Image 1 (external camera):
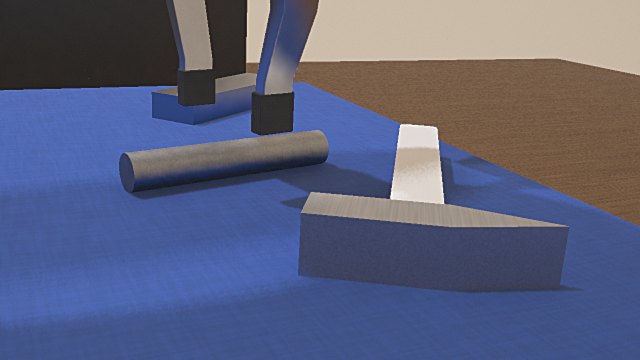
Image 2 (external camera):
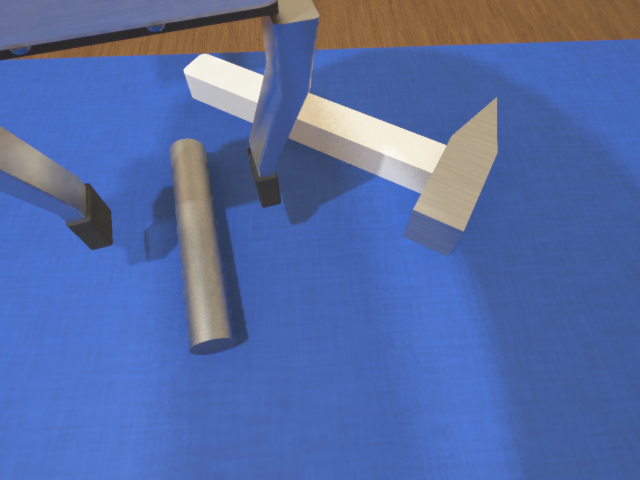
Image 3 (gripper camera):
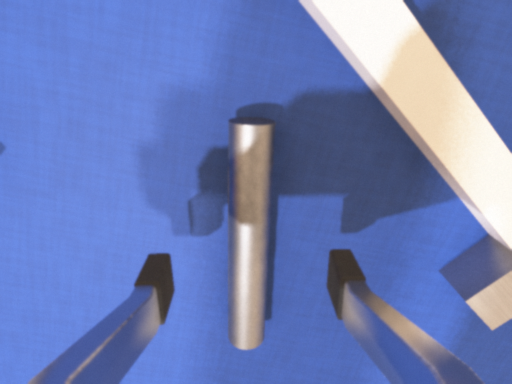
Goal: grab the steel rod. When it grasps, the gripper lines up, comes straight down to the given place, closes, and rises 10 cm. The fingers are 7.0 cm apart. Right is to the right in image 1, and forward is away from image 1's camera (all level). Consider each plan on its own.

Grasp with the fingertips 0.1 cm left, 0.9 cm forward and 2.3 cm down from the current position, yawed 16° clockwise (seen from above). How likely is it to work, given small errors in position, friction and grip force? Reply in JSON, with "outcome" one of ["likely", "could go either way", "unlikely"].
{"outcome": "could go either way"}

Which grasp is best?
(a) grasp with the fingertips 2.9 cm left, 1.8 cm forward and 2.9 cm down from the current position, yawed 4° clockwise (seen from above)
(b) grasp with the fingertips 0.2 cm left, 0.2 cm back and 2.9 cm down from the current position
(b)

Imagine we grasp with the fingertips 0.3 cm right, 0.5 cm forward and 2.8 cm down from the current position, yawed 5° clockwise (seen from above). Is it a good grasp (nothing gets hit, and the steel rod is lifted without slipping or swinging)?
Yes

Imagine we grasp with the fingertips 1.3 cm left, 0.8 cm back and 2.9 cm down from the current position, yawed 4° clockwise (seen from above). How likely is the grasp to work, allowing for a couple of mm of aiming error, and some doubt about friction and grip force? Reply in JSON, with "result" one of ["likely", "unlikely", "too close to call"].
{"result": "likely"}

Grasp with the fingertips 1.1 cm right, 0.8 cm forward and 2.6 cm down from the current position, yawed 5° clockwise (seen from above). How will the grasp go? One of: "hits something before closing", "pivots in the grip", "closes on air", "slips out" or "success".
success

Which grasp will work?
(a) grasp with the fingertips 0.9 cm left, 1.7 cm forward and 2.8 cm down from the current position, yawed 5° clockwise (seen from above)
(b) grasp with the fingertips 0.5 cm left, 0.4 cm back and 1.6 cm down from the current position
(a)

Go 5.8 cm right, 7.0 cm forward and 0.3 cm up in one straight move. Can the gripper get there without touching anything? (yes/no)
yes

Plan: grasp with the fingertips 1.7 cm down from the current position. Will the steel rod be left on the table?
Yes

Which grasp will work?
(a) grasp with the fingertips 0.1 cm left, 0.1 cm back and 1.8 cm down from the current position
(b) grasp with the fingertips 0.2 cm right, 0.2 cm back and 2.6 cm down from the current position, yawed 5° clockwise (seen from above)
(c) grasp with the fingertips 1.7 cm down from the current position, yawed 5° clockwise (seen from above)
(b)
